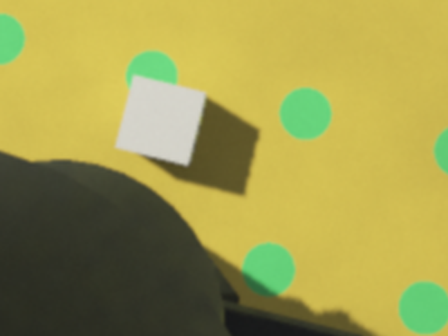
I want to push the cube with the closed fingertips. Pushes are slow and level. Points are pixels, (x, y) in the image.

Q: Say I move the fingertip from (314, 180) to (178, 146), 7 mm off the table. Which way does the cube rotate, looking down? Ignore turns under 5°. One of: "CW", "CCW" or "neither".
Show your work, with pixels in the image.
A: In the image, it goes mostly left.
The center of mass is at (163, 120).
The push's line passes below the center of mass.
Pushing left, below the center of mass, turns it clockwise.
Answer: CW
